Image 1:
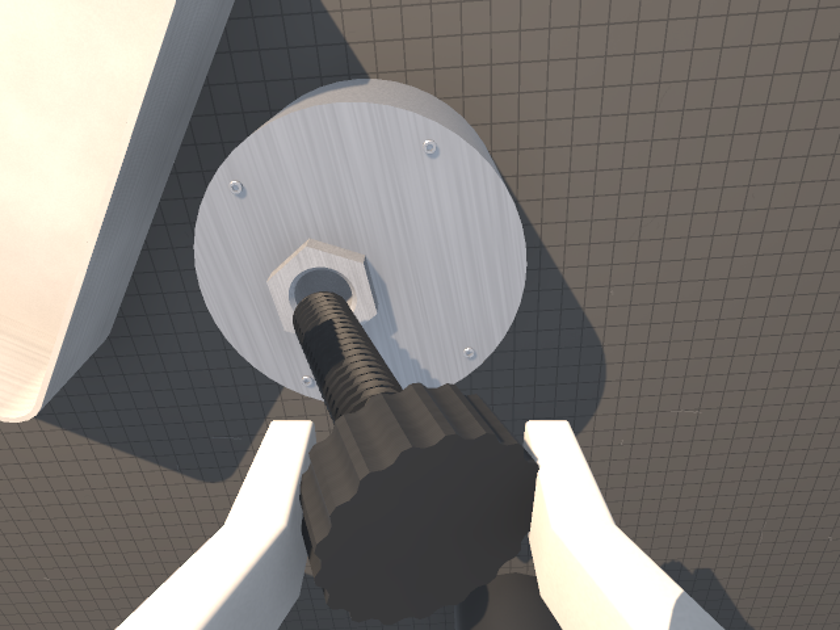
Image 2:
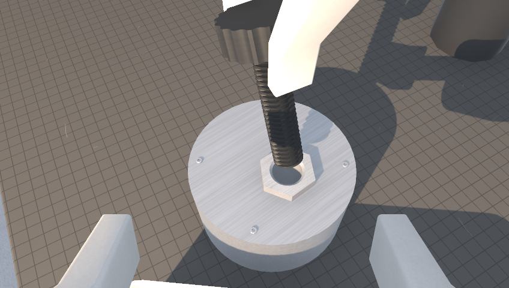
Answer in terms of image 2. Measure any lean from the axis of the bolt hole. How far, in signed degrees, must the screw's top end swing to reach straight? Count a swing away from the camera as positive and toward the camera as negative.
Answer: -18°

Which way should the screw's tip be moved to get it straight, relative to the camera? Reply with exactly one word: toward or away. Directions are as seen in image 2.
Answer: away

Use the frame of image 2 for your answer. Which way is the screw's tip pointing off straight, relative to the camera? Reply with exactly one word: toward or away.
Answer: toward

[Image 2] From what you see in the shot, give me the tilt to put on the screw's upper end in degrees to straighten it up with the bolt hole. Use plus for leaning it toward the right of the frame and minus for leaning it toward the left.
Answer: 13°

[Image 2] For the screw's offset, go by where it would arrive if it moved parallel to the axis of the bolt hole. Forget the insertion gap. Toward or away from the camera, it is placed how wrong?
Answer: Too far away from the camera
